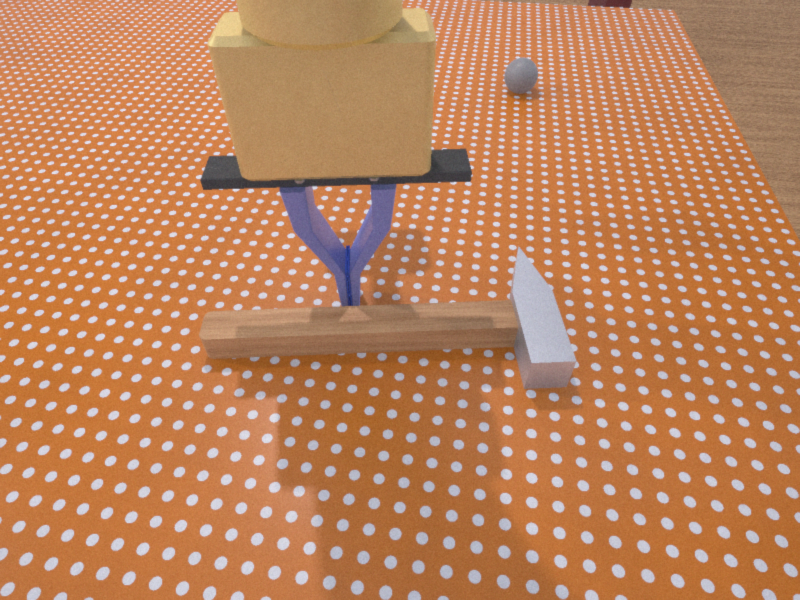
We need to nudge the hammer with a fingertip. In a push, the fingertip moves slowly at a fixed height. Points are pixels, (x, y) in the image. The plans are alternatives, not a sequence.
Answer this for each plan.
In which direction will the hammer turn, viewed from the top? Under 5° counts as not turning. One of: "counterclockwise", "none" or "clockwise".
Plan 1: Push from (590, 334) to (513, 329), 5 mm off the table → none
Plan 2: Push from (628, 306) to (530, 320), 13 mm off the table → none
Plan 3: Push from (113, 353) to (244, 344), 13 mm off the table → none
